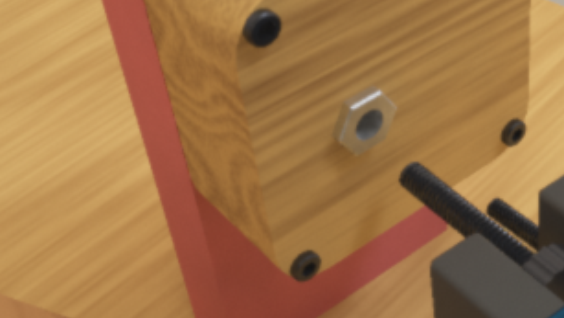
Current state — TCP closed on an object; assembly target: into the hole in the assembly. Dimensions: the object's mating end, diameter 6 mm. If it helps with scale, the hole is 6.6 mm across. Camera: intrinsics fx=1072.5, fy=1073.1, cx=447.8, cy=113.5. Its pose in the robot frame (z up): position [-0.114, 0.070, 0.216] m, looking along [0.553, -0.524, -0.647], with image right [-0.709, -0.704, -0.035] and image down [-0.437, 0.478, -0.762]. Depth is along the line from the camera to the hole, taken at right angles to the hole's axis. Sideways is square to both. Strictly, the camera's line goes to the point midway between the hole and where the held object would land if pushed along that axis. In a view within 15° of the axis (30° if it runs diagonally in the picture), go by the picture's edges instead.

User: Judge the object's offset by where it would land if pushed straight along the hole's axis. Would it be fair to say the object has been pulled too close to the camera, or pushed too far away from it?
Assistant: pushed
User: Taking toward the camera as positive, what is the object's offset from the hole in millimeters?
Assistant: -16 mm
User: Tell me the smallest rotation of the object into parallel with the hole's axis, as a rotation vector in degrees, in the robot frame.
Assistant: [0, -1, 2]
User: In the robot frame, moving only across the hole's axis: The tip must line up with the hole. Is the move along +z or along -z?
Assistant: +z
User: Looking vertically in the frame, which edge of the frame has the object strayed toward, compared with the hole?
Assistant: The bottom edge
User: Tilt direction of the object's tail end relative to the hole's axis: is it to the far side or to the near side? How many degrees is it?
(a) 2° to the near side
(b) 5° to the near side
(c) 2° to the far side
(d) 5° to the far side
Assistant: a
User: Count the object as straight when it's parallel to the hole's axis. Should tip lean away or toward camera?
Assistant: toward
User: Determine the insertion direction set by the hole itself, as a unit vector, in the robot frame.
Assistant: [1.00, -0.06, 0.00]
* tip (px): [409, 173]
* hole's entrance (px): [369, 124]
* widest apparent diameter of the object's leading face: 29 px
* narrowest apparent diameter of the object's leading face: 18 px
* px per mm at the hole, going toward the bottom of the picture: 5.4
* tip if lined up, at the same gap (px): [379, 131]
